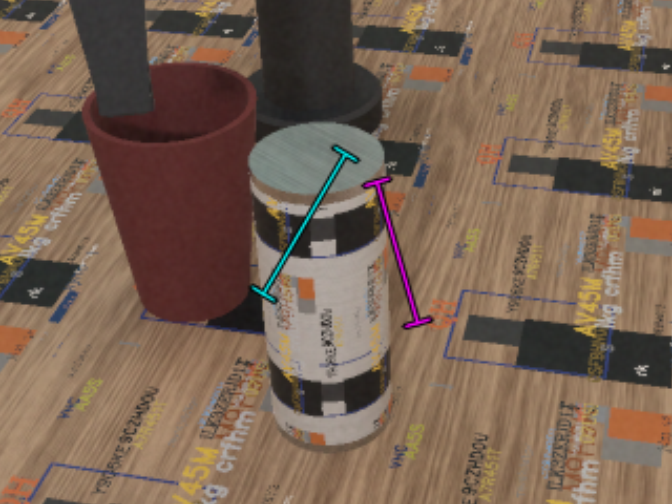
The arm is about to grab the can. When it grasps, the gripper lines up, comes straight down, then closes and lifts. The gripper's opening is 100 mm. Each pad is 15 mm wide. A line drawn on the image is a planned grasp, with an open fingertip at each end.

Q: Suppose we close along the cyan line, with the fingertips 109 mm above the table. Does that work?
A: Yes
